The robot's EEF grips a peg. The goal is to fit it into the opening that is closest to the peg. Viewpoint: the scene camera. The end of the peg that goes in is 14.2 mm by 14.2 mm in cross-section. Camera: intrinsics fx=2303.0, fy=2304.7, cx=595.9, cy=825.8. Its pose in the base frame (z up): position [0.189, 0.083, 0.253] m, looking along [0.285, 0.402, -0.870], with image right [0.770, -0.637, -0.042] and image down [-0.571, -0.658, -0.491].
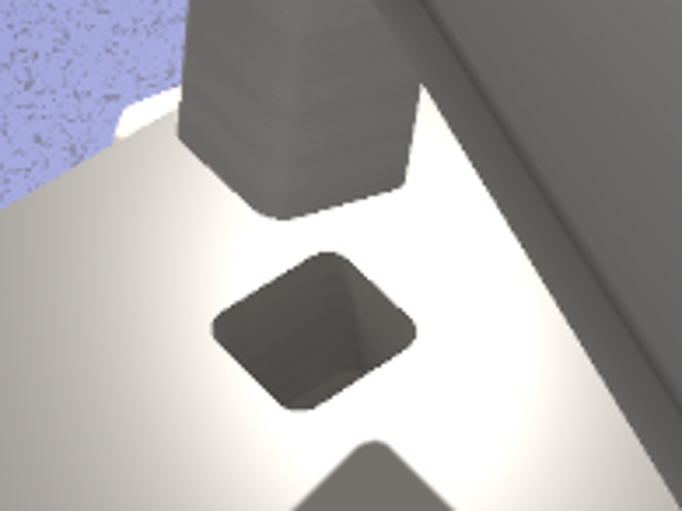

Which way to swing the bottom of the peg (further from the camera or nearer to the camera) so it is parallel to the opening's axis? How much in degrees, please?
further, 9°

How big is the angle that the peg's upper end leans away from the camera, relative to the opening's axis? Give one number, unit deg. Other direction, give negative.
+9

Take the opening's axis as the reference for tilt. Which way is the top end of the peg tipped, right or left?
It's tipped right.

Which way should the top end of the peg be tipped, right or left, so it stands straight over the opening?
It should be tipped left.

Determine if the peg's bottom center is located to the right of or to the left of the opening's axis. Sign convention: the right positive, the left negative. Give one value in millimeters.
+1.3

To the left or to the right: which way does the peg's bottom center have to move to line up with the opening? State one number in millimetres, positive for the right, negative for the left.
-1.3
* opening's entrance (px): (313, 329)

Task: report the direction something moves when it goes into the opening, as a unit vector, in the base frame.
[0.00, 0.00, -1.00]
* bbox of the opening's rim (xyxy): [199, 242, 429, 421]

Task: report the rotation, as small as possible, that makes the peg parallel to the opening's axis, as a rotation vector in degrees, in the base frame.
[1, -19, 0]
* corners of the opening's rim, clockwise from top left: (199, 324), (331, 242), (429, 335), (295, 421)
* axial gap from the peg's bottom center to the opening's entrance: 22.8 mm
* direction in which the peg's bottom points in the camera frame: [-0.20, 0.66, 0.73]
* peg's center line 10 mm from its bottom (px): (306, 40)
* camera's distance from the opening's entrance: 20.8 cm
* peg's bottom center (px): (292, 155)

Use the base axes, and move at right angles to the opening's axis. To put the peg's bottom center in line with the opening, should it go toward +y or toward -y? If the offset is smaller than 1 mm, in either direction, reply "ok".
+y
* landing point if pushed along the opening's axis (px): (333, 350)

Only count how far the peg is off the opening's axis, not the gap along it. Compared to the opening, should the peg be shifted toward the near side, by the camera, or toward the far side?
Toward the far side, 2.8 mm.

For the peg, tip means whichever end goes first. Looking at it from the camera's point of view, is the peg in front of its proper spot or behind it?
front
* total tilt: 19°
